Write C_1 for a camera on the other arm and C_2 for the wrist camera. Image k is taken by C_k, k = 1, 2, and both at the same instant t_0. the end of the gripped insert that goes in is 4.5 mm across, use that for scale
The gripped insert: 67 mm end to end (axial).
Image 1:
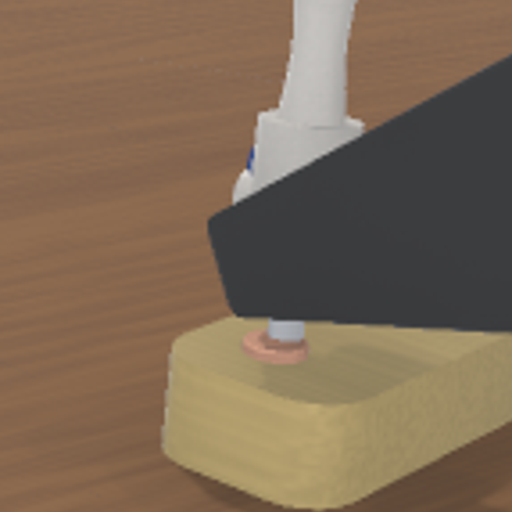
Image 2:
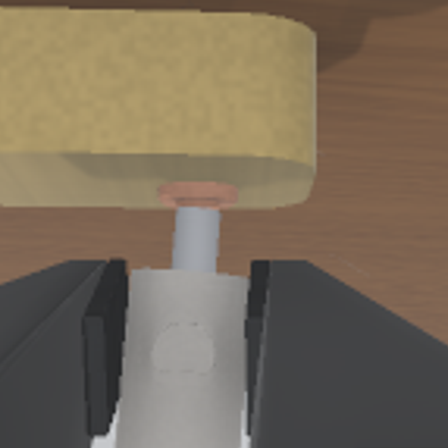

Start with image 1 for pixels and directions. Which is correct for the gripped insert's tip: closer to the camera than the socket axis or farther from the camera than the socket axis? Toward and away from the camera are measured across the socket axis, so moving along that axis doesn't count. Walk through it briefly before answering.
Image 1: tip at (285, 336), socket at (276, 339)
Image 2: tip at (198, 210), socket at (197, 203)
Let g be the gap along the axis, d the offset away from image 1's camera, and s the offset to the right in image 1
s ≈ 1.0 mm
In image 1 it looks 0.6 mm out along the axis: 0.94 g + 0.35 d = 0.6
In image 2 it looks 0.1 mm across the axis (right is positive): -0.83 d - 0.56 s = 0.1
Solving: g = 0.9 mm, d = -0.8 mm
Answer: Closer

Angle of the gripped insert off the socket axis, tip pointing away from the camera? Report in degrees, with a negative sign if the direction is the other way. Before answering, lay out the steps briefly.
Tip at (285, 336)
30 mm back along its center line: (314, 90)
If it were straight, that would be at (315, 94)
The difference has a component of 5.7 px farther from the camera
At about 2.09 px/mm, that's 5.7 / 2.09 = 2.7 mm
Its rear end leans asin(2.7 / 30) = 5° that way, so its tip points closer to the camera
Answer: -5
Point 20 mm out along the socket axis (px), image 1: (295, 182)
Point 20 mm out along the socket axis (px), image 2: (194, 399)
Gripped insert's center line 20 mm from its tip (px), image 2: (181, 407)
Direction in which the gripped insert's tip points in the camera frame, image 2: [0.08, -0.99, 0.12]
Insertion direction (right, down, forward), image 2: [0.00, -0.99, 0.17]
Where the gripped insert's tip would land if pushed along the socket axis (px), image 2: (198, 201)
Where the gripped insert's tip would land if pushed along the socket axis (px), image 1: (284, 343)

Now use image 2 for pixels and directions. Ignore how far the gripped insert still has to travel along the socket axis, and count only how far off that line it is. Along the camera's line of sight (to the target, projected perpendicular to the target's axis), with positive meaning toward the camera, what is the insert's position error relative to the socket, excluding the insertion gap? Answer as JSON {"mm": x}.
{"mm": 1.3}
